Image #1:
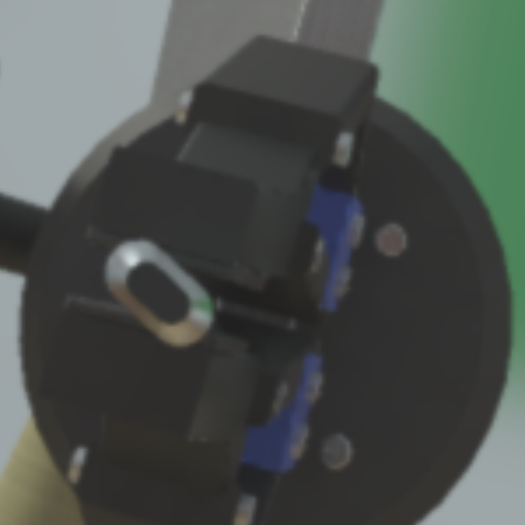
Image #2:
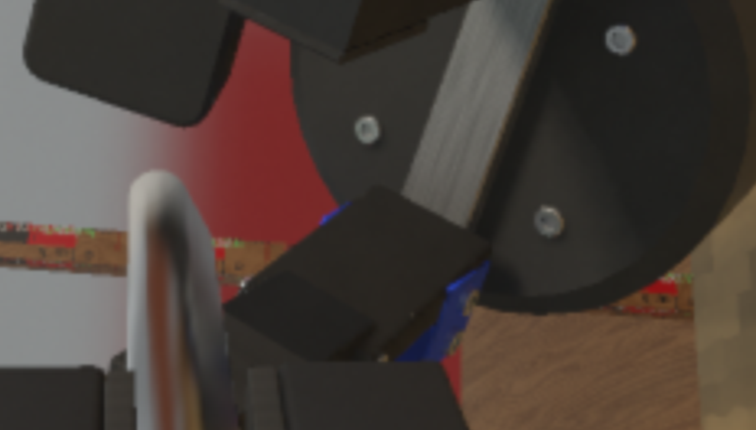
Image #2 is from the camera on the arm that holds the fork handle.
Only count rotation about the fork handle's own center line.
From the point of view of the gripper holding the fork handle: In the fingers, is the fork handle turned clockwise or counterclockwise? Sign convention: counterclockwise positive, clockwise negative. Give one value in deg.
27
